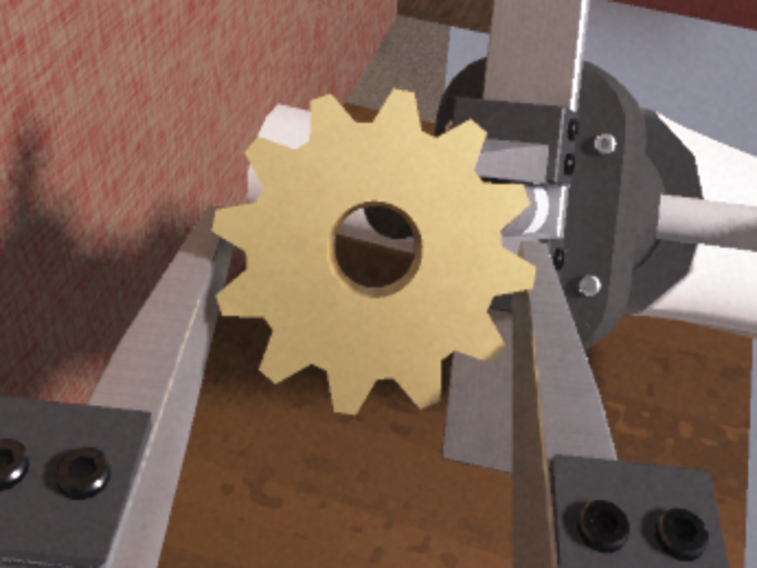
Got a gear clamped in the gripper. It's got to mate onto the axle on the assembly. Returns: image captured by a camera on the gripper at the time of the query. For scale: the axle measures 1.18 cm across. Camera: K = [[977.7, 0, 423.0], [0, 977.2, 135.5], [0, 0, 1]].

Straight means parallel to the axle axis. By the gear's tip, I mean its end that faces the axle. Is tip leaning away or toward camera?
away
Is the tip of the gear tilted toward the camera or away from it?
away
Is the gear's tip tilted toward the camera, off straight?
No.
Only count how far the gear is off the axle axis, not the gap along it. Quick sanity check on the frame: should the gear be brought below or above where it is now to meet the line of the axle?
Above
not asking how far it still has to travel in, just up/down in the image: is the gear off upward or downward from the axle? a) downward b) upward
a
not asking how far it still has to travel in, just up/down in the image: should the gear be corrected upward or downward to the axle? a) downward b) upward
b
